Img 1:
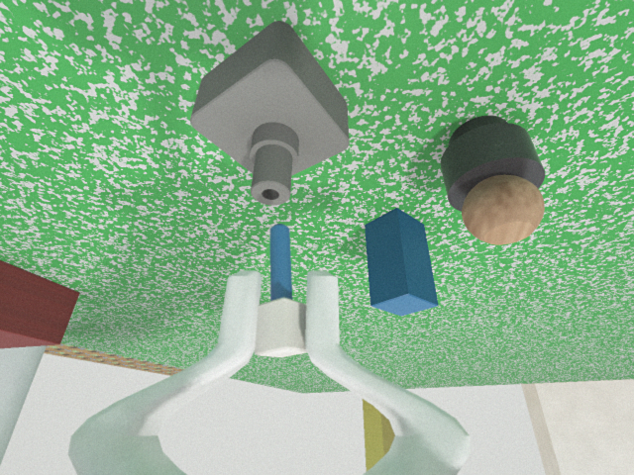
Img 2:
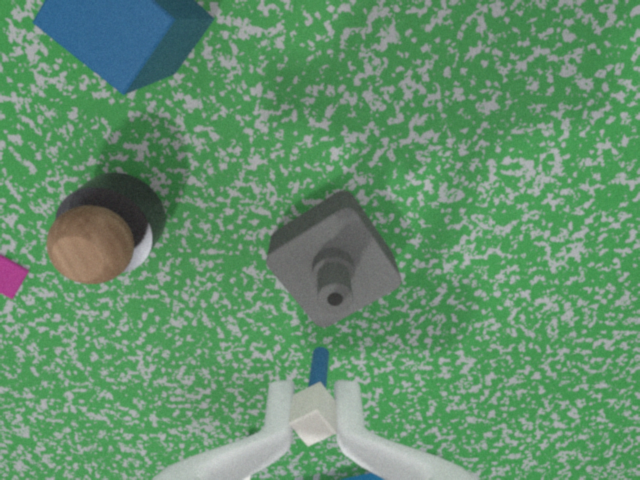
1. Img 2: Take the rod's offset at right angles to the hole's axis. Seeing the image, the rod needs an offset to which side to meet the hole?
The right
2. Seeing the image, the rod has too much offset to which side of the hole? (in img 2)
The left
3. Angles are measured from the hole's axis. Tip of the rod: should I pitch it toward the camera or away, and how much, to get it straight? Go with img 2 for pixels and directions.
Toward, 3.7°
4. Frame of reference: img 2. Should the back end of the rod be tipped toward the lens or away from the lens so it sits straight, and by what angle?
Away from the lens, 3.7°
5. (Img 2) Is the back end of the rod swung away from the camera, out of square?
No
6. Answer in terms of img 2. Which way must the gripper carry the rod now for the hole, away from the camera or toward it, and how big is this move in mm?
Toward the camera, 9 mm.
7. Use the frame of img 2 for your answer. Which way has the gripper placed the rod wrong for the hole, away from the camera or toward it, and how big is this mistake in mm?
Away from the camera, 9 mm.
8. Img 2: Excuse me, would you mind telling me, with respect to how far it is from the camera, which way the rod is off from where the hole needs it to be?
Too far from the camera
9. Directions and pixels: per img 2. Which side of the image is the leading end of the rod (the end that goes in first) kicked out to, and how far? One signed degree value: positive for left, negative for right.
-4.6°
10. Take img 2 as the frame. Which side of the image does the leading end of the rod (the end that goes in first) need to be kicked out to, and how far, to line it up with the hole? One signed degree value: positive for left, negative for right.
4.6°
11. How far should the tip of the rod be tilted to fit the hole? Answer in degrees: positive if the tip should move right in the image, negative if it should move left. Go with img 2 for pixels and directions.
-4.6°
